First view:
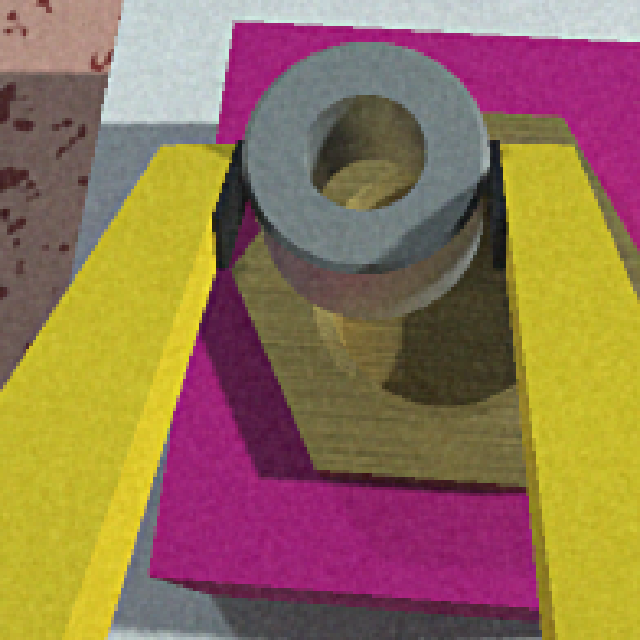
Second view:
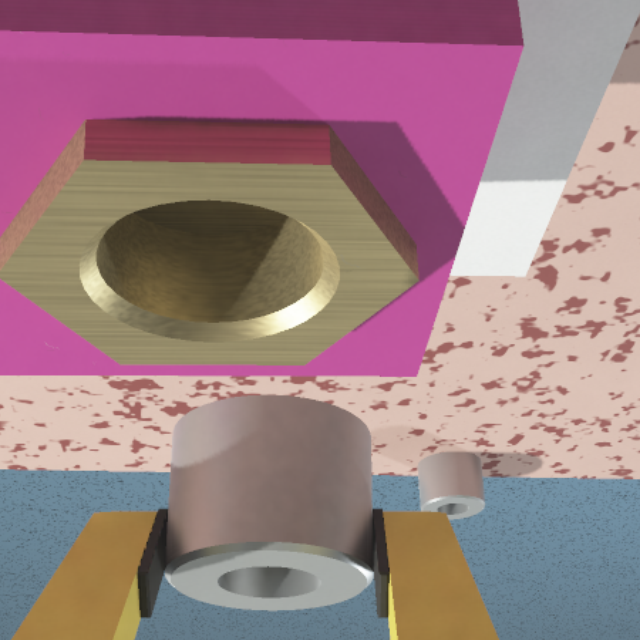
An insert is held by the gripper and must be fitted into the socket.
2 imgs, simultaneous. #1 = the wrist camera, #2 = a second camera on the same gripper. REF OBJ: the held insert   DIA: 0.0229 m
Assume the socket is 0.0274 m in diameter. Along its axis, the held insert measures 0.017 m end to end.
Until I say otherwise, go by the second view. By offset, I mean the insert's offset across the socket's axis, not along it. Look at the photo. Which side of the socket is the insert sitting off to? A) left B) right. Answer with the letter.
B
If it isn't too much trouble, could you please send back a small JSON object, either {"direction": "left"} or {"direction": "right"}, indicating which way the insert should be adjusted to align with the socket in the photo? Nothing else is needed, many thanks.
{"direction": "left"}
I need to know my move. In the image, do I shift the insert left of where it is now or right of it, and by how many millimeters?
Left of it, 7.0 mm
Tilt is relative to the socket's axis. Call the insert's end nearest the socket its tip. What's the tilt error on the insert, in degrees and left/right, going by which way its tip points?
2° right
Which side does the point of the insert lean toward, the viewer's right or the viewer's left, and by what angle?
The viewer's right, 2°
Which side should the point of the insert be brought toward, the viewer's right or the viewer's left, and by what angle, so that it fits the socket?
The viewer's left, 2°
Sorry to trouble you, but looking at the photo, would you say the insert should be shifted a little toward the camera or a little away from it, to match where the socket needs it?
toward
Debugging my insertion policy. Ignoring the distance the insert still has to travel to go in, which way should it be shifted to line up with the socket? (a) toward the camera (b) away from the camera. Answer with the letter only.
a
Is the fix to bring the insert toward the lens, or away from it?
Toward the lens, 1.8 mm.
